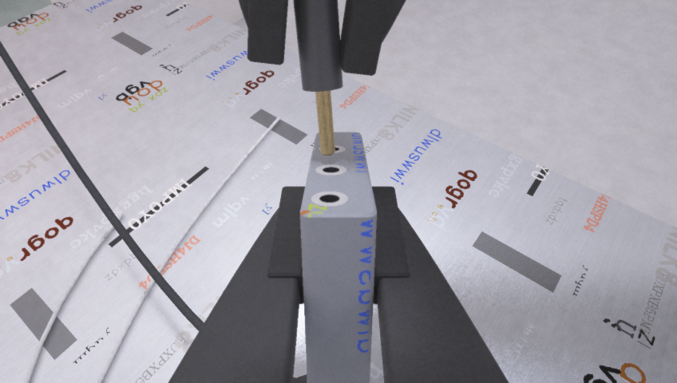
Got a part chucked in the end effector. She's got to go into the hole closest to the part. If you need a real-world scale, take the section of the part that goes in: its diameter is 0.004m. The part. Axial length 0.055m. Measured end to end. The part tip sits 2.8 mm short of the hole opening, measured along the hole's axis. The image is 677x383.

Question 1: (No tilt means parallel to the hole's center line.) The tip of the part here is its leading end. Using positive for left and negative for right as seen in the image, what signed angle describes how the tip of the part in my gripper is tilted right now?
-4°

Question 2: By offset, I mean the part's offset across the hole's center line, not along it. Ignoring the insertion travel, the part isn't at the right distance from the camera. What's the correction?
Bring it closer to the camera.

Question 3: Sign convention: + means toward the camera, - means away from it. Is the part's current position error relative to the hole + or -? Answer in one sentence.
The error is -.

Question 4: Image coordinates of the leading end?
[328, 154]

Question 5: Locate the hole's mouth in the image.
[331, 170]

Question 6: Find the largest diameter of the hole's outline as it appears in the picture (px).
17 px

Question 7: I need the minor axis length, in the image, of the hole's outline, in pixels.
6 px

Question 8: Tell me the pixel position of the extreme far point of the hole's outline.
[331, 167]

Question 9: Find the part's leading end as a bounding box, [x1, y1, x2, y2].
[323, 152, 333, 155]

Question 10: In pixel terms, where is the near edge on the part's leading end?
[328, 155]

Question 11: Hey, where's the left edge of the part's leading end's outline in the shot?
[323, 154]

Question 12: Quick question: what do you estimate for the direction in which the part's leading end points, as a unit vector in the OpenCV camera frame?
[0.07, 0.91, 0.42]

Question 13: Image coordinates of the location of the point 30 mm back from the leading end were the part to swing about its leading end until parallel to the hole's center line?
[326, 36]

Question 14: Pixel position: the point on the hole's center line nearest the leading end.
[330, 160]

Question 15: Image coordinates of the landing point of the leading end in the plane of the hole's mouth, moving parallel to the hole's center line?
[328, 163]
